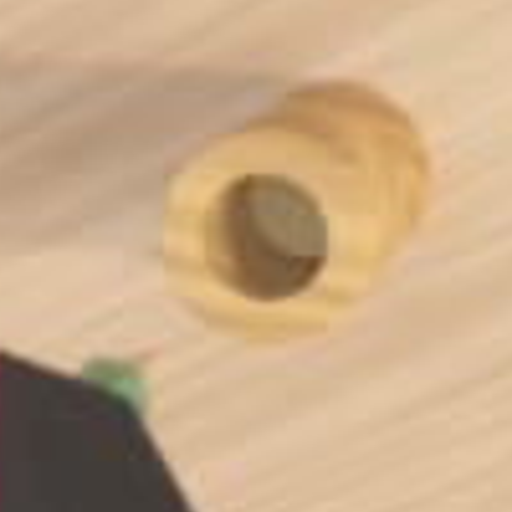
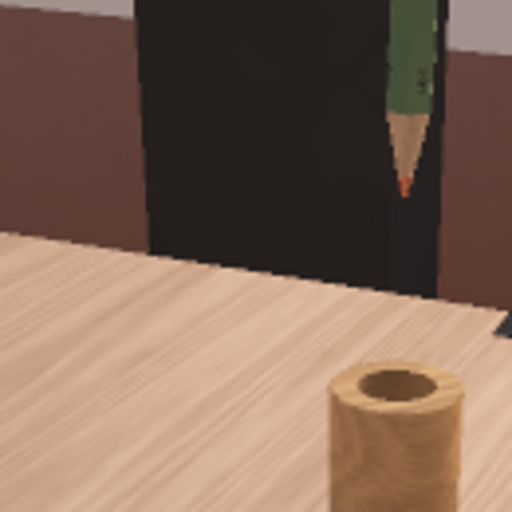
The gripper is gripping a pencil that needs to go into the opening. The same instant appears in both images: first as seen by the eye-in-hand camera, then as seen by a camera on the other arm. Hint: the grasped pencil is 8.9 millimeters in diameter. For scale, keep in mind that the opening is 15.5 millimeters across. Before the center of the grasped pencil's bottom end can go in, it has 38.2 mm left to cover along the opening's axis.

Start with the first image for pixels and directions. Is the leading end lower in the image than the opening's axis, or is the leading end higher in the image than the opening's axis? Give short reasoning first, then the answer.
Leading end at [149, 355], opening at [264, 238]
Gap along the axis ≈ 38.2 mm
Pushed straight in, it lands at [239, 273]
Its miss has a component of 37.3 px down in the image
Scale that way ≈ 8.23 px/mm
Offset = 37.3 / 8.23 = 4.5 mm
=> Lower
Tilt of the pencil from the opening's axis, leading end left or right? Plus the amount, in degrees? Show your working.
Leading end at [149, 355]
10 mm back along its center line: [123, 383]
If it were straight, that would be at [121, 381]
The difference has a component of 2.6 px right
At about 9.68 px/mm, that's 2.6 / 9.68 = 0.3 mm
Its tail end leans asin(0.3 / 10) = 2° that way, so its leading end points left
=> Left, 2 degrees
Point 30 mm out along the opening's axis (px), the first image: [198, 297]
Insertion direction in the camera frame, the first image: [0.34, -0.30, 0.89]
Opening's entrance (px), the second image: [396, 385]
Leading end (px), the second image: [404, 196]
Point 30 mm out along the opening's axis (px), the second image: [400, 232]
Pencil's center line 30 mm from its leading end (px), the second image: [413, 18]
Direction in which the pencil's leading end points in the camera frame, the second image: [-0.04, 0.85, 0.52]
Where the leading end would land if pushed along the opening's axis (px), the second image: [398, 396]
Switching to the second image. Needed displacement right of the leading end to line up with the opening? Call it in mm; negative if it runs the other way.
-0.5
